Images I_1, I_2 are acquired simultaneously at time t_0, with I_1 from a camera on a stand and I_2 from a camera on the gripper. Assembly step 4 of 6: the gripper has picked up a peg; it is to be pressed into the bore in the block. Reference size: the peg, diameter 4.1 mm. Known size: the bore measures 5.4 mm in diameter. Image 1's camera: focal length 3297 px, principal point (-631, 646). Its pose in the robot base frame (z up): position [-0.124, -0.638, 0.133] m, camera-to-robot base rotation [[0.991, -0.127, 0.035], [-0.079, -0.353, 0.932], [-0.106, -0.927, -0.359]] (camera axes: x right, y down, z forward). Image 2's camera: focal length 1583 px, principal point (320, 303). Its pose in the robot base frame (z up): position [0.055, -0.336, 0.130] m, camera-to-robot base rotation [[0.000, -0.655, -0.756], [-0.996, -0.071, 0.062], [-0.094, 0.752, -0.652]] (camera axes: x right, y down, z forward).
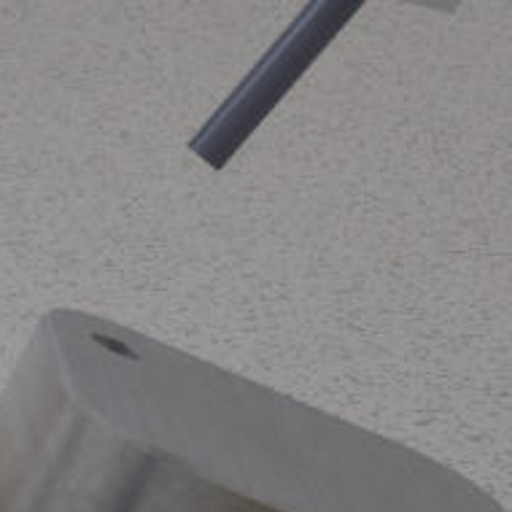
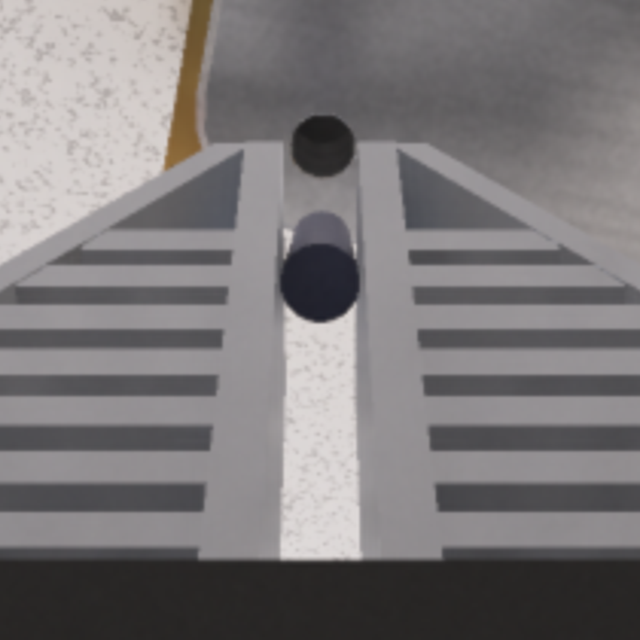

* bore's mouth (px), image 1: (116, 346)
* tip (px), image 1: (202, 158)
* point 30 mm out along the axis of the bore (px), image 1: (260, 71)
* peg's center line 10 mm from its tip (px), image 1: (272, 76)
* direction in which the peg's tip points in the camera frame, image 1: [-0.60, 0.74, 0.30]
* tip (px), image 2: (321, 240)
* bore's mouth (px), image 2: (322, 146)
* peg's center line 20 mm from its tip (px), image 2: (320, 264)
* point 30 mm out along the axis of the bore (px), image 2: (323, 272)
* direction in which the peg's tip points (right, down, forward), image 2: [0.00, -0.11, 0.99]
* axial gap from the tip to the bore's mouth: 20 mm
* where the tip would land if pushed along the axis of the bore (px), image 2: (321, 159)
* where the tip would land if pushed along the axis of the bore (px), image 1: (106, 342)

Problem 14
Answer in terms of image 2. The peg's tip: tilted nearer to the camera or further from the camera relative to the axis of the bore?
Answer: further

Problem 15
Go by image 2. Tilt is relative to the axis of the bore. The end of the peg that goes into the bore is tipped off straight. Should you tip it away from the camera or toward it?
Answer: toward

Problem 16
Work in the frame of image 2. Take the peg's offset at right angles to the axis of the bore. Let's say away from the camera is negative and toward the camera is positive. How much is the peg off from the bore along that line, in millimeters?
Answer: -1 mm

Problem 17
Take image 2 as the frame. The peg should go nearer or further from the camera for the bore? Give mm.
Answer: Nearer, 1 mm.

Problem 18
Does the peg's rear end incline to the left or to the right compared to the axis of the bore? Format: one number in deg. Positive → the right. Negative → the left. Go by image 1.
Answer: 14

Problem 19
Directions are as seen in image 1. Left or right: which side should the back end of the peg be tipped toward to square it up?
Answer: Left

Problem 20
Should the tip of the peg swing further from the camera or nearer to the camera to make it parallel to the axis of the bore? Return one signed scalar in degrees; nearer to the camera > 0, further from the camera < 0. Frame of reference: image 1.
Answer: -6

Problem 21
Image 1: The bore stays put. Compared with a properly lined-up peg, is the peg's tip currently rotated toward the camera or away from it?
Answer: The tip is rotated 6° toward the camera.
